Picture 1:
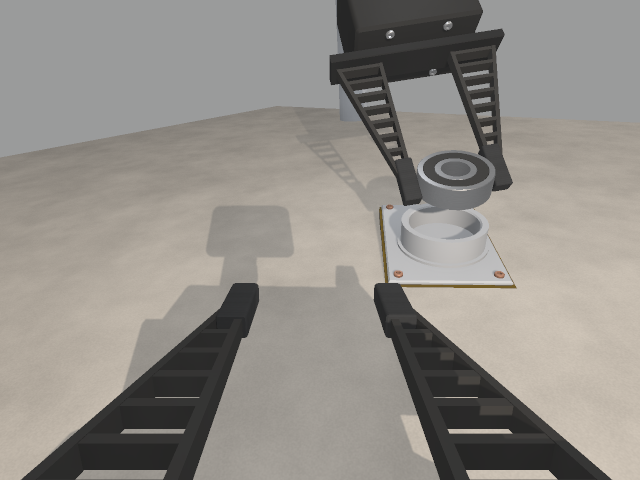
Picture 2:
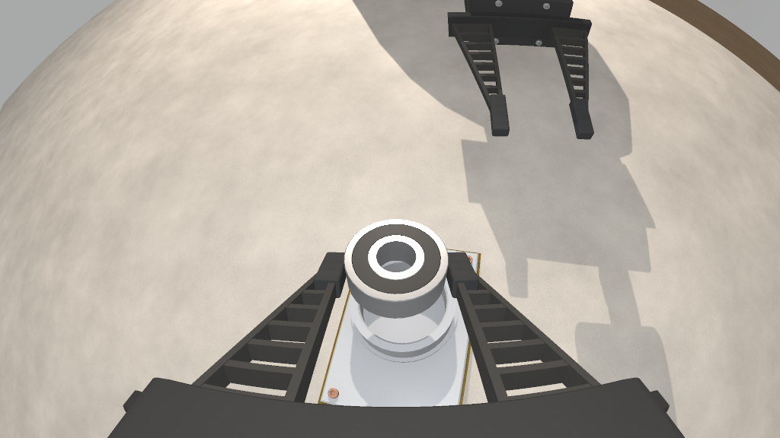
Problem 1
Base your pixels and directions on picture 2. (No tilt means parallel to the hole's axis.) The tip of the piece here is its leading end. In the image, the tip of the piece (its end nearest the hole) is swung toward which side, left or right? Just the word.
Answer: left
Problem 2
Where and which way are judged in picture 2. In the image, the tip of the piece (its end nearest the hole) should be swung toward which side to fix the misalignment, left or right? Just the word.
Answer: right
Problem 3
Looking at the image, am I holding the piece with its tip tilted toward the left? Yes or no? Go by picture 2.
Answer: Yes
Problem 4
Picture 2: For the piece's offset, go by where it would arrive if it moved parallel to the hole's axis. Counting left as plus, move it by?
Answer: -1.2 mm
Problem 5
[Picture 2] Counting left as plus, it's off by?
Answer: 1.2 mm
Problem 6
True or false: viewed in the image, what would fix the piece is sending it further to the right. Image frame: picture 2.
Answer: True
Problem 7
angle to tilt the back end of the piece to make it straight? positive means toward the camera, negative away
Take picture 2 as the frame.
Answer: +10°
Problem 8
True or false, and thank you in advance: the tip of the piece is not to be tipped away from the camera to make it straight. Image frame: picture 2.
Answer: False
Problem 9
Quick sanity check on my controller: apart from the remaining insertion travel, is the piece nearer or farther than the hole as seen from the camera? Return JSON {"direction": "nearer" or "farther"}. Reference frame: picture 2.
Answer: {"direction": "farther"}
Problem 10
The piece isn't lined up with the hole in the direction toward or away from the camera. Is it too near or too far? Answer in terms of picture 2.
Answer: Too far
